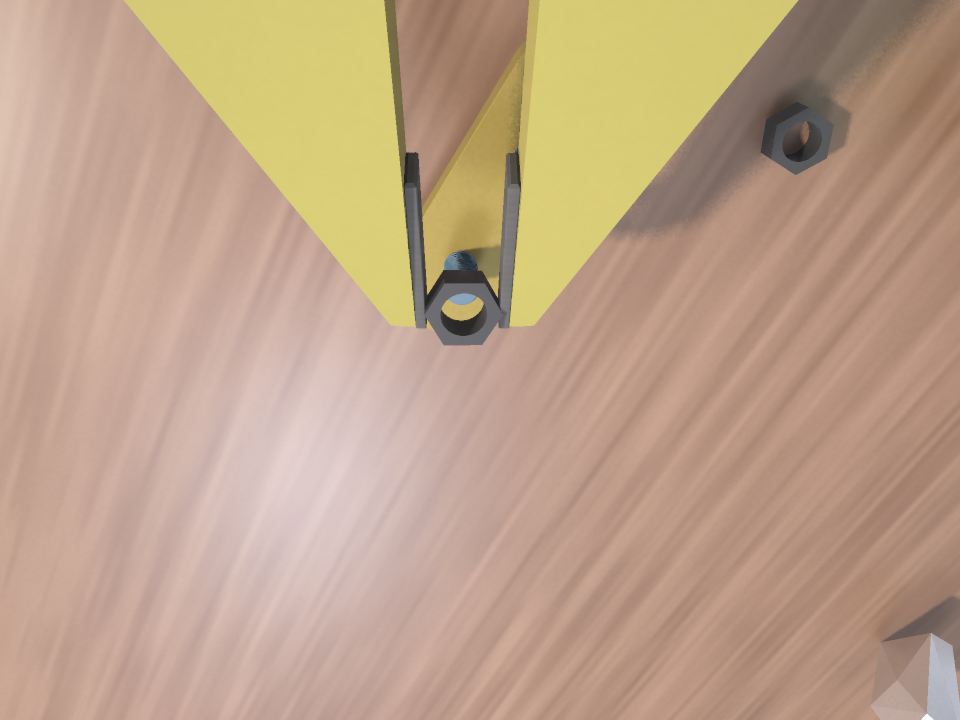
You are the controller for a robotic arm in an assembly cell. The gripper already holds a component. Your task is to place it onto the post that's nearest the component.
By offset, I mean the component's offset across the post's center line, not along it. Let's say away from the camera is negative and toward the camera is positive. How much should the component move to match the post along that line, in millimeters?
-3.2 mm
